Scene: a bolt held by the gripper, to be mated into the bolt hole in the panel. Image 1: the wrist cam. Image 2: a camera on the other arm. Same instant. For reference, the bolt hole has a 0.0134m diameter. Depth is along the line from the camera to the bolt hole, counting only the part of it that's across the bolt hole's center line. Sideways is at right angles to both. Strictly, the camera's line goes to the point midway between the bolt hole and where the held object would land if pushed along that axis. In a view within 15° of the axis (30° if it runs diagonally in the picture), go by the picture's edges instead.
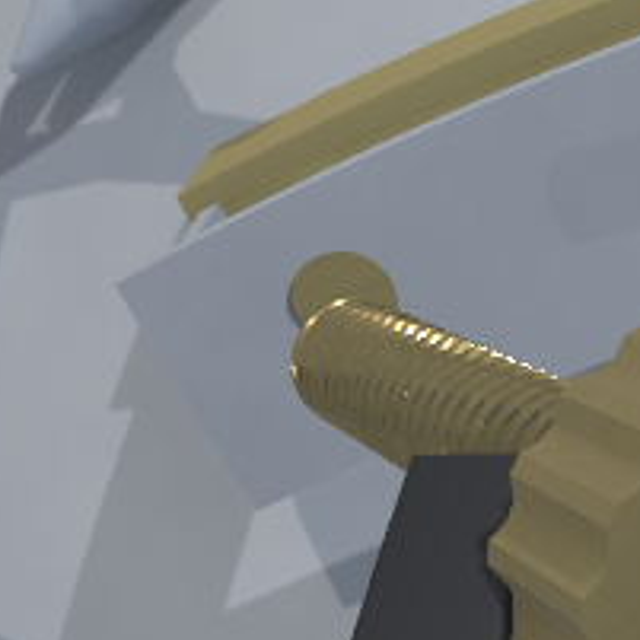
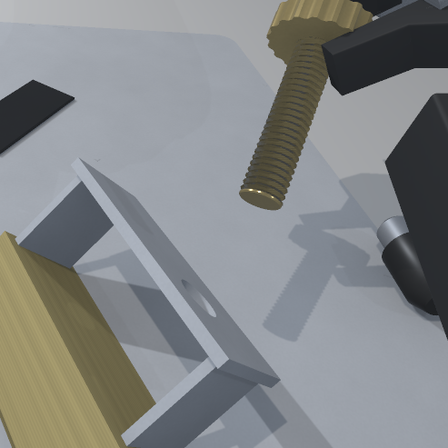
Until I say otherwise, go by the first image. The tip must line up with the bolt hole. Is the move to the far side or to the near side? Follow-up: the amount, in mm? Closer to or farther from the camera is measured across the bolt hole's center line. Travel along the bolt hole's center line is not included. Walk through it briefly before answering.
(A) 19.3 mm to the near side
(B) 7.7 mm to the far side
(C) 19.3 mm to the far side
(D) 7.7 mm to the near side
The first image: tip at (345, 357), bolt hole at (342, 304)
The second image: tip at (259, 201), bolt hole at (198, 297)
Let g be the gap along the axis, d the offset away from the first image's camera, and s the offset to the right in the first image
s ≈ 1.7 mm
In the first image it looks 4.7 mm out along the axis: 0.39 g + 0.92 d - 0.01 s = 4.7
In the second image it looks 29.4 mm out along the axis: 0.98 g + 0.07 d + 0.17 s = 29.4
Solving: g = 30.3 mm, d = -7.7 mm
Answer: B
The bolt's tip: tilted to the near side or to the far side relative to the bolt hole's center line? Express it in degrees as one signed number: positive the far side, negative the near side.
18
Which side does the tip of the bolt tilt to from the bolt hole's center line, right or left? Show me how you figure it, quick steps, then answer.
Tip at (345, 357)
30 mm back along its center line: (516, 446)
If it were straight, that would be at (310, 535)
The difference has a component of 183.2 px right
At about 13.66 px/mm, that's 183.2 / 13.66 = 13.4 mm
Its back end leans asin(13.4 / 30) = 27° that way, so its tip points left
Answer: left
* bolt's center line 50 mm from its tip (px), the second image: (316, 46)
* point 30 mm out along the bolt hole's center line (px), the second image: (280, 222)
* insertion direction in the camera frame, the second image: [-0.69, 0.70, 0.17]
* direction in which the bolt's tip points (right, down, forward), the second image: [-0.40, 0.88, -0.26]
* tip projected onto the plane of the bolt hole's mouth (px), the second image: (178, 277)
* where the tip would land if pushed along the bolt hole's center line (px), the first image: (370, 248)
